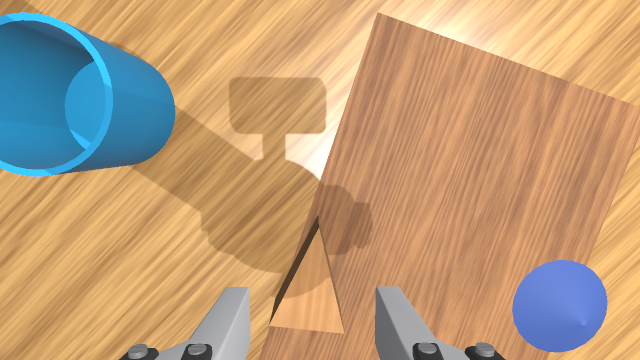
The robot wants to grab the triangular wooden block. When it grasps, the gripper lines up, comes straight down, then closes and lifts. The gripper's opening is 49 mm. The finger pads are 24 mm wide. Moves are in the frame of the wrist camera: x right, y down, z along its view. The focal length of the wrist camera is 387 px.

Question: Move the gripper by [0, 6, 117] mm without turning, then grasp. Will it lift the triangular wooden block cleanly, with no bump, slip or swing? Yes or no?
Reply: Yes
